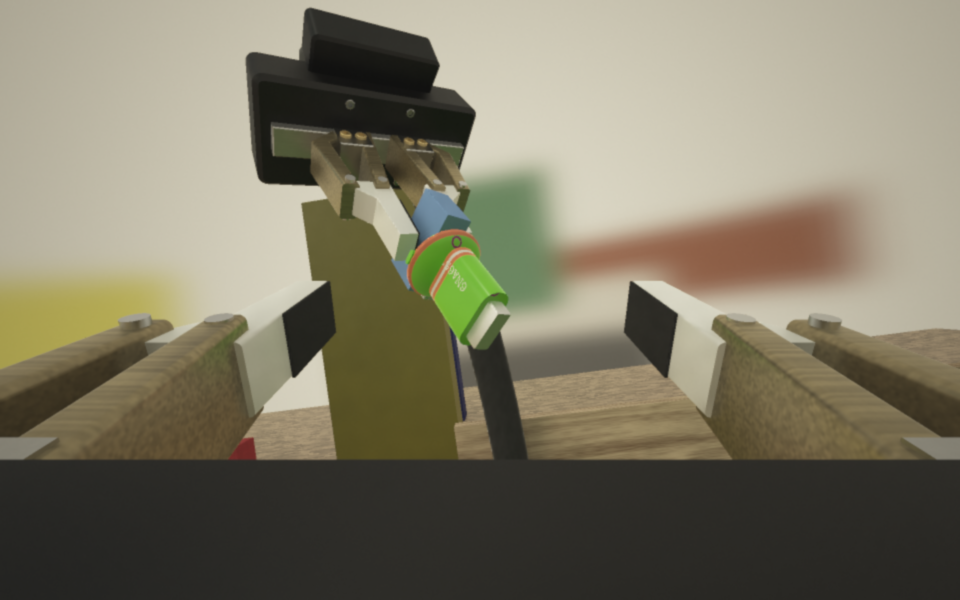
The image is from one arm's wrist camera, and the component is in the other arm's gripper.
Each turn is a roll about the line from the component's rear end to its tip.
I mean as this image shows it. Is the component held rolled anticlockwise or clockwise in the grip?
clockwise
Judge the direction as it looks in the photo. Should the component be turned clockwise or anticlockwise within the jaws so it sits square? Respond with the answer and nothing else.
anticlockwise
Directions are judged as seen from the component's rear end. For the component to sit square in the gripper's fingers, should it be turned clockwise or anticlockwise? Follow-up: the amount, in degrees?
clockwise, 15°
